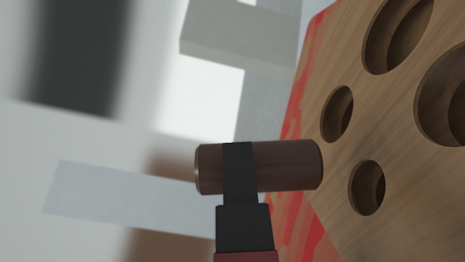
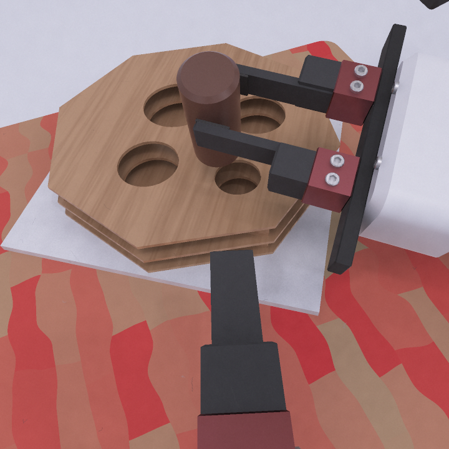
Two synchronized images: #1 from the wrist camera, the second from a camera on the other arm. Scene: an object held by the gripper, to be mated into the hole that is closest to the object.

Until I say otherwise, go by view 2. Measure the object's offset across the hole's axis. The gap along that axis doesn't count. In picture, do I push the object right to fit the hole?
Yes
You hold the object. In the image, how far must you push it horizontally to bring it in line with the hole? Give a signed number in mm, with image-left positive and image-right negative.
-9.9 mm
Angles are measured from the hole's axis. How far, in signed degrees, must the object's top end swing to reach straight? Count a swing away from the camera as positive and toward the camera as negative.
+17°
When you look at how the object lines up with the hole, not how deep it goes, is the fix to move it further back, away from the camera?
No
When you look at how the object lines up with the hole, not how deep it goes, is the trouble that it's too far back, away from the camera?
Yes
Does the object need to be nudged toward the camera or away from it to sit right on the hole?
Toward it
